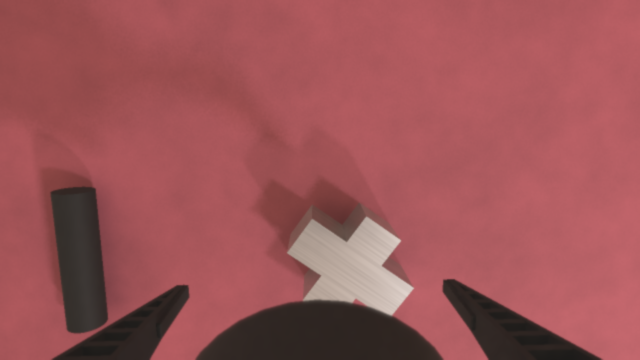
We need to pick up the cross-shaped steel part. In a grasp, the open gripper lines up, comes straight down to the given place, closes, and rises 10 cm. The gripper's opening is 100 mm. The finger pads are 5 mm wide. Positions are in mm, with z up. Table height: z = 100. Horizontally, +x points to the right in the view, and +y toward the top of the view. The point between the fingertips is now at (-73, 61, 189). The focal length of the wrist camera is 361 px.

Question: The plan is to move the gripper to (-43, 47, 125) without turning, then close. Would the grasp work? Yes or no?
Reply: Yes

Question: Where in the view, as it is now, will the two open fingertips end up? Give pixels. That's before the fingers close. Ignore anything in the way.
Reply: (280, 259) and (453, 255)

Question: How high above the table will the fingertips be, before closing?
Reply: 25 mm
